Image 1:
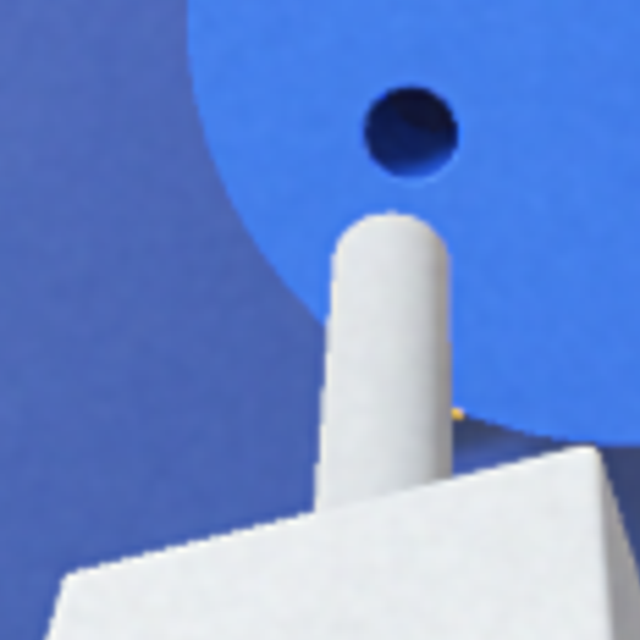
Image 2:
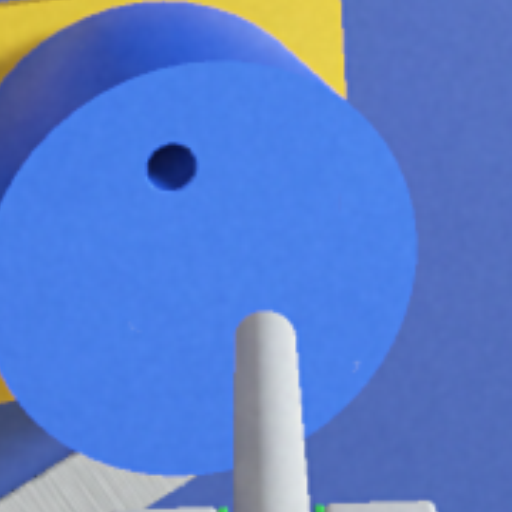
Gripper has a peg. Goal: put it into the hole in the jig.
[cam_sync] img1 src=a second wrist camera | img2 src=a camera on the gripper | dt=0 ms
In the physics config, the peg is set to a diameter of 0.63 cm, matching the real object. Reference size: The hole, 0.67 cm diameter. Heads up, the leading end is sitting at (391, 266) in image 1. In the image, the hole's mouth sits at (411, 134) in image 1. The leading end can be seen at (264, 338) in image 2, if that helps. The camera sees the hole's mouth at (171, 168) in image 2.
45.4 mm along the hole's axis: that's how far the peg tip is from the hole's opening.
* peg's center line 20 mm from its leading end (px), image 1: (385, 458)
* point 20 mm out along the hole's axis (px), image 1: (386, 188)
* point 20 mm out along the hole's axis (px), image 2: (206, 224)
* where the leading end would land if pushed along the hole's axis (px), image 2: (171, 187)
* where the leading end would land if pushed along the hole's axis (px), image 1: (447, 125)
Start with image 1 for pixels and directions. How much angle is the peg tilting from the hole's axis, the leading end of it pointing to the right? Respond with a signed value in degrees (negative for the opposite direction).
-4
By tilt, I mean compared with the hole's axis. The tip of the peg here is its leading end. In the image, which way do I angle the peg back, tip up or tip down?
Tip down
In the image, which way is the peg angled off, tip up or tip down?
Tip up
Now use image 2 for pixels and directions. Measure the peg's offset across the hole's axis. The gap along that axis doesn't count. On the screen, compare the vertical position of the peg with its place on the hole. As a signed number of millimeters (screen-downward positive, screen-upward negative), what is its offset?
+2.6 mm
